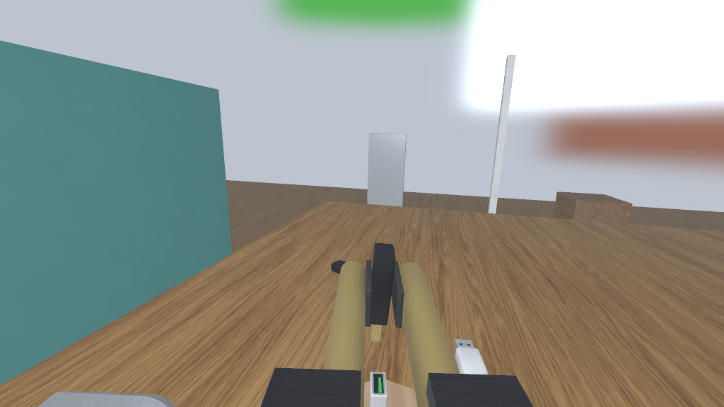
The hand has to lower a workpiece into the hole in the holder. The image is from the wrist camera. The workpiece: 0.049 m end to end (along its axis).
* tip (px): (375, 332)
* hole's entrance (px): (378, 383)
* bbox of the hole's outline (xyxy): [373, 373, 383, 393]
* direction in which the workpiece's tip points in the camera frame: [-0.07, 0.94, 0.34]
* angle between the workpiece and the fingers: 87 degrees
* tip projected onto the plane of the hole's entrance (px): (373, 378)
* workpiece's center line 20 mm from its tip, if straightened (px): (376, 298)
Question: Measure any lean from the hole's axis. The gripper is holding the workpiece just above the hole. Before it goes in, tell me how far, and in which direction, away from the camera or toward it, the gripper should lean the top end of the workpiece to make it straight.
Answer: 7 degrees, away from the camera
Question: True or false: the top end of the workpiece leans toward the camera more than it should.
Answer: True
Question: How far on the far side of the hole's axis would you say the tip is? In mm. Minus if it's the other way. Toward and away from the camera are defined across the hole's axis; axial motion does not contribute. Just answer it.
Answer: 3
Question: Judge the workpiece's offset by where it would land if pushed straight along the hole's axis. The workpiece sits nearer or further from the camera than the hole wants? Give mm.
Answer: Further, 3 mm.
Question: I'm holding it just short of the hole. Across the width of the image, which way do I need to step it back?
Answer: To the right.
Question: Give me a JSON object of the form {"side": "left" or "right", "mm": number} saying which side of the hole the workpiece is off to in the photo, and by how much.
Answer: {"side": "left", "mm": 3}
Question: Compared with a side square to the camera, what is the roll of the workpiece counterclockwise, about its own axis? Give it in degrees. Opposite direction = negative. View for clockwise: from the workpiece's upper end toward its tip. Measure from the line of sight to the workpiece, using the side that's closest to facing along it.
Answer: 6
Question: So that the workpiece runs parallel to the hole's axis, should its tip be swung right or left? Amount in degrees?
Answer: 3 degrees right
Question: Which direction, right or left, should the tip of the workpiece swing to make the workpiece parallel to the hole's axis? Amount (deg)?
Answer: 3 degrees right
